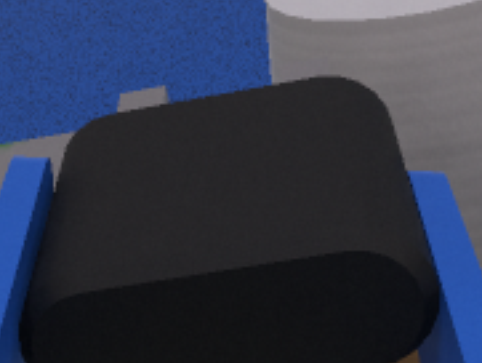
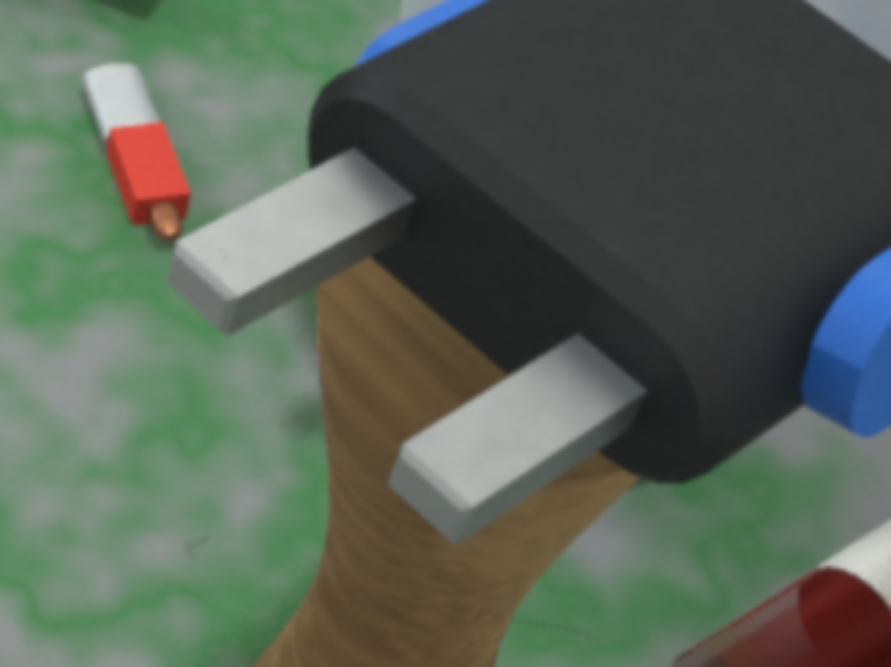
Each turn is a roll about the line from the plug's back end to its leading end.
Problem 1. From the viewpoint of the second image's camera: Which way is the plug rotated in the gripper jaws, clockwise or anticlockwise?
clockwise
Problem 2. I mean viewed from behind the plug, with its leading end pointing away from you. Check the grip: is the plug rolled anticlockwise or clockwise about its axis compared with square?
anticlockwise
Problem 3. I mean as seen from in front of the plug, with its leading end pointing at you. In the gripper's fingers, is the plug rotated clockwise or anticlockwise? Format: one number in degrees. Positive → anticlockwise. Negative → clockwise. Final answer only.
-13
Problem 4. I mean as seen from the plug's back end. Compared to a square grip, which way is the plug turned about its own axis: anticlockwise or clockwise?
anticlockwise
